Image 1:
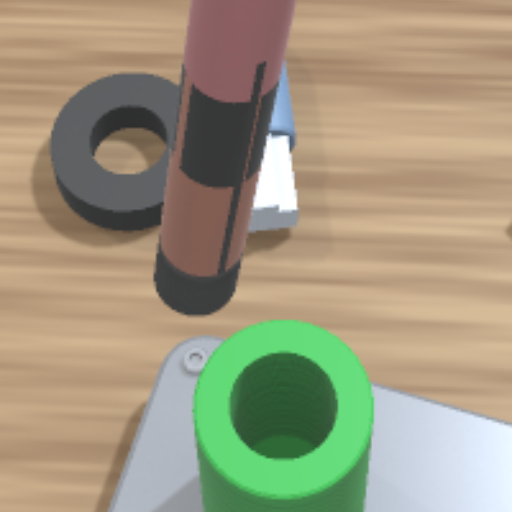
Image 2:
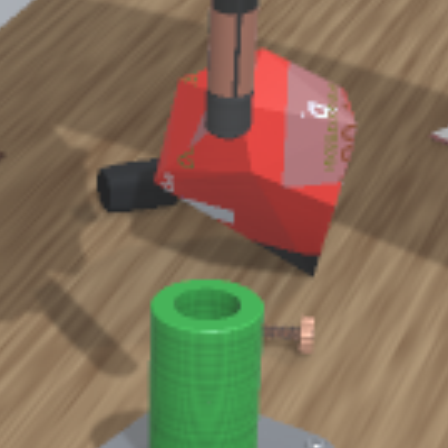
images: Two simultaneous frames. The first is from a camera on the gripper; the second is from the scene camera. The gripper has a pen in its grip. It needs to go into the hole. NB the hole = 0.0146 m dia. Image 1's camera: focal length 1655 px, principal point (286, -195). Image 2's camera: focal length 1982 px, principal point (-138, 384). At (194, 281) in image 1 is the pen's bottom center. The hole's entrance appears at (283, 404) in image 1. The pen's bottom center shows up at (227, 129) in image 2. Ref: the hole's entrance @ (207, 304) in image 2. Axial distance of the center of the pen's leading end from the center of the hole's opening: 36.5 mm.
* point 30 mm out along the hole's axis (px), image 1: (282, 308)
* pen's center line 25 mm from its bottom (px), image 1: (214, 169)
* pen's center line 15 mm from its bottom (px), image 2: (231, 66)
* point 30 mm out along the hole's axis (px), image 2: (211, 177)
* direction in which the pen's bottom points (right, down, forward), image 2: [0.07, 0.79, 0.61]
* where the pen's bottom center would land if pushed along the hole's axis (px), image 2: (221, 283)
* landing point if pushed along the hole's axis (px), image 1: (206, 402)
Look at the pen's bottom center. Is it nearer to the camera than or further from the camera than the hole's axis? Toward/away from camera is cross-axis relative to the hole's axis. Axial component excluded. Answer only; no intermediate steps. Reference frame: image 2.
further
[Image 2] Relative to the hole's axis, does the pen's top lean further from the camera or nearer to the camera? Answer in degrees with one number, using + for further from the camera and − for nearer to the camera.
-7
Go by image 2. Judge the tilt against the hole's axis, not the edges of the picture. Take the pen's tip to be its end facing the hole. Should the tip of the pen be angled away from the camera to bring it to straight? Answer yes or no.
no
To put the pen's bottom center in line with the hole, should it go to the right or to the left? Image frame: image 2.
left
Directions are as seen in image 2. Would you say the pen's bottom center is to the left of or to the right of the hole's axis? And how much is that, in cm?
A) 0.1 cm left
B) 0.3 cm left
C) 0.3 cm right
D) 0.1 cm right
C
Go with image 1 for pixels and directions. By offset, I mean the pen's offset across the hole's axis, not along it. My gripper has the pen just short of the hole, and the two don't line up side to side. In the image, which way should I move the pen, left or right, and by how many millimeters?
Right, 10 mm
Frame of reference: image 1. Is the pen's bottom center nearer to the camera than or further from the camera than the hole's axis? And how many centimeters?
0.1 cm further
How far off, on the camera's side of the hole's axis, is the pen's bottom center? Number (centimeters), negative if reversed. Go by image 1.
-0.1
